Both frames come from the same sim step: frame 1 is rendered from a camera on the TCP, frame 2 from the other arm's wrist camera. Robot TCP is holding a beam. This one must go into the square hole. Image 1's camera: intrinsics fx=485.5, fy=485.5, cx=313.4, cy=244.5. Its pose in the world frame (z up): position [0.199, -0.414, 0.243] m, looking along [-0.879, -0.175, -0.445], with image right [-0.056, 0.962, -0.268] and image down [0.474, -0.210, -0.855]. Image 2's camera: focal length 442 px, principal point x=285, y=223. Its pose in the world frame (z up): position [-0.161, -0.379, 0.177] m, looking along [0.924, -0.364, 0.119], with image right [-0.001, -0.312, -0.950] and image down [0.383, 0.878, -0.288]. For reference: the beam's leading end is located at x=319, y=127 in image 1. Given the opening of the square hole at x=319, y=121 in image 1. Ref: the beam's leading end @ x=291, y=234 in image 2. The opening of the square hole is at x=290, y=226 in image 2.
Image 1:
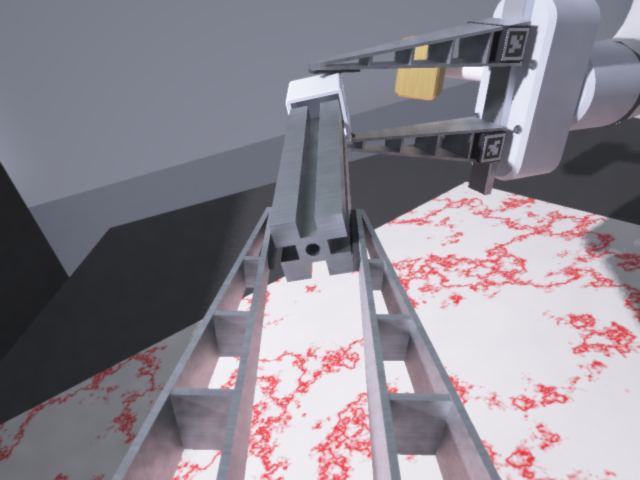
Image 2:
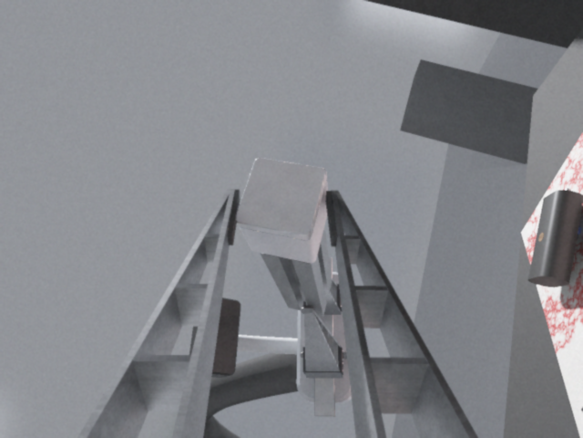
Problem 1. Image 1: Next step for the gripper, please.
It's lined up and straight, so push it straight in.
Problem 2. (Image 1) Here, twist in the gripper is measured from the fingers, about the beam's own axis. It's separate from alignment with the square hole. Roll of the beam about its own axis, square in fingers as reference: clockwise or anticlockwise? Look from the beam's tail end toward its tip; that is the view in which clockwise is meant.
Anticlockwise
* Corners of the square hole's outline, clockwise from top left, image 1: x=290, y=103, x=338, y=93, x=347, y=138, x=301, y=148
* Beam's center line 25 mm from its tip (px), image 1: x=317, y=153
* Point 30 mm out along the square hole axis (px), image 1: x=318, y=151
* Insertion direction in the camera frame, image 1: [0.02, -0.59, 0.81]
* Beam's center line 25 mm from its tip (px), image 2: x=298, y=256
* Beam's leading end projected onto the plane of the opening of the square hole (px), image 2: x=289, y=226
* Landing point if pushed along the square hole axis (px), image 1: x=319, y=121
